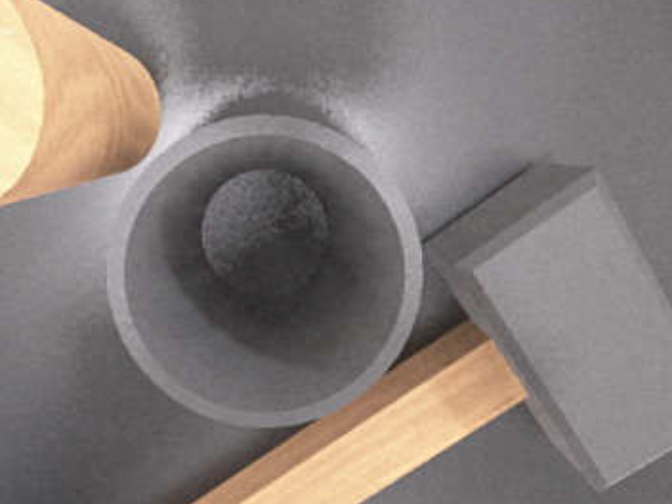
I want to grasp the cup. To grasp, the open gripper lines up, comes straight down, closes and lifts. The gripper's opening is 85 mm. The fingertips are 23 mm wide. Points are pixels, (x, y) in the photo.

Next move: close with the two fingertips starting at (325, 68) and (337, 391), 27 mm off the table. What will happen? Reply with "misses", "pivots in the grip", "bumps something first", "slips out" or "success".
success
